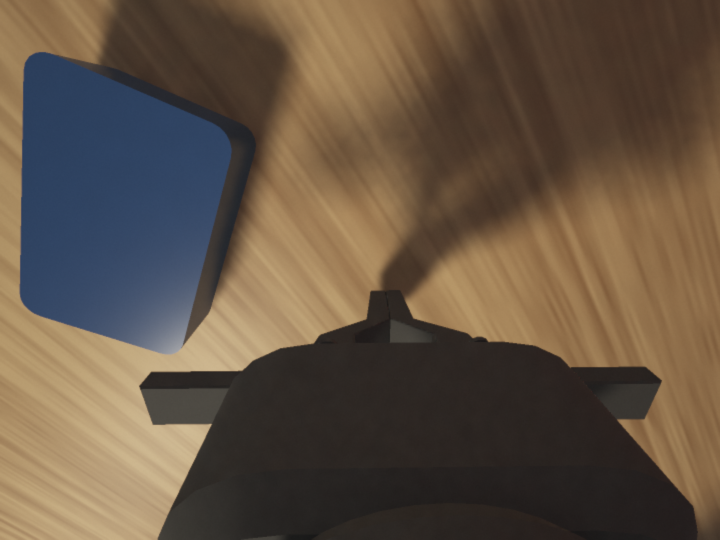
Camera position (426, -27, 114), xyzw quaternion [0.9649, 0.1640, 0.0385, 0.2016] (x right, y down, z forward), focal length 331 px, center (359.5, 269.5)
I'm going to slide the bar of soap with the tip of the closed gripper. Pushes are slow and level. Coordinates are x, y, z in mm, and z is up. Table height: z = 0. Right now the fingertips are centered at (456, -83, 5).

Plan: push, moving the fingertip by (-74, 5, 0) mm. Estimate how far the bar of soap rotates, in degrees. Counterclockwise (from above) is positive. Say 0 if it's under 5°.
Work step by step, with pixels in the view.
The push goes from (385, 304) to (187, 231).
In the view, it goes mostly left.
The center of mass is at (140, 220). Projected to the push's height, it's at (152, 215).
The push's line passes through the center of mass.
Pushing left, through the center of mass, slides it with almost no turn.
Answer: 0
